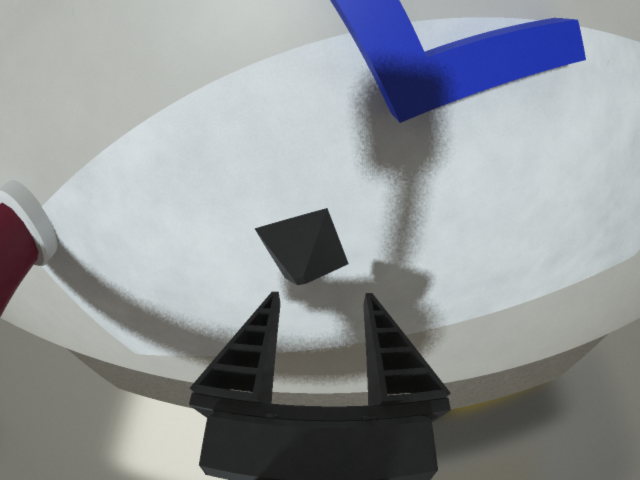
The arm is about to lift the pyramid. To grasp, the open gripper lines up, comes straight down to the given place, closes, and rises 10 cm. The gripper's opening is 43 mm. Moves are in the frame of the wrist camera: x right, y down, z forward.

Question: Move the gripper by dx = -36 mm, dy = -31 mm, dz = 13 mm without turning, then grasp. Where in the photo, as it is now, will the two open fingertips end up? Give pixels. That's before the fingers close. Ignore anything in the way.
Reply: [220, 236] and [294, 237]

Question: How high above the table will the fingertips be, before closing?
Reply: 9 mm

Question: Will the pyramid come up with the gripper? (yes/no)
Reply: no

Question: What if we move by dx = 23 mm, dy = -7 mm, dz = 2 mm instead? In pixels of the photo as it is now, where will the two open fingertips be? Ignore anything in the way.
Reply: [324, 283] and [406, 284]

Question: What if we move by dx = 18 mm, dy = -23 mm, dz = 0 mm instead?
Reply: [314, 253] and [398, 254]
